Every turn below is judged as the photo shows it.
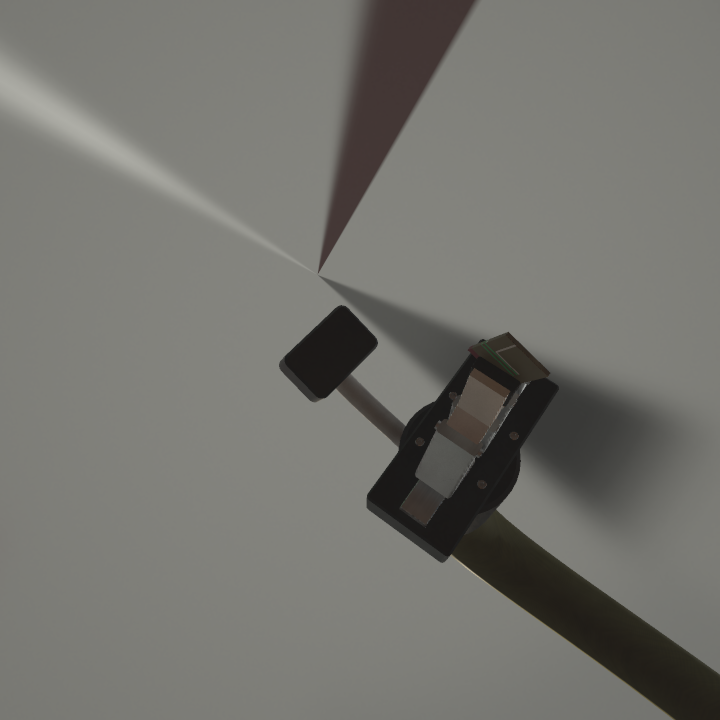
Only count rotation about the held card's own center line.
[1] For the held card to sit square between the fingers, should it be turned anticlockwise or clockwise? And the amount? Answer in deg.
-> anticlockwise, 1°
